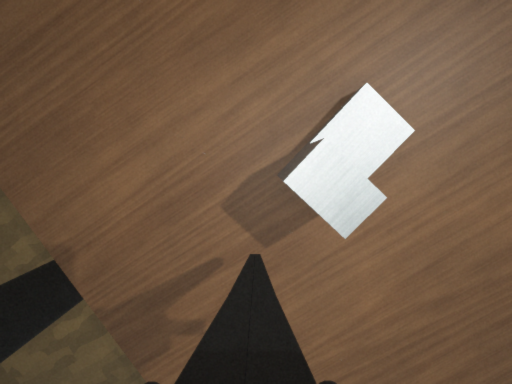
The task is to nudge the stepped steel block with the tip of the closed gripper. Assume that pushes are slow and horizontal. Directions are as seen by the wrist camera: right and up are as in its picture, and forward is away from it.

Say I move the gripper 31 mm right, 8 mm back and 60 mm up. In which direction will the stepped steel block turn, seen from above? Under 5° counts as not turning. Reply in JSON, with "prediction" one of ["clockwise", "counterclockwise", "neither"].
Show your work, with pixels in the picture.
The push goes from [255, 258] to [308, 156].
In the picture, it goes mostly up.
The center of mass is at [334, 167]. Projected to the push's height, it's at [342, 168].
The push's line passes left of the center of mass.
Pushing up, left of the center of mass, turns it clockwise.
Answer: {"prediction": "clockwise"}
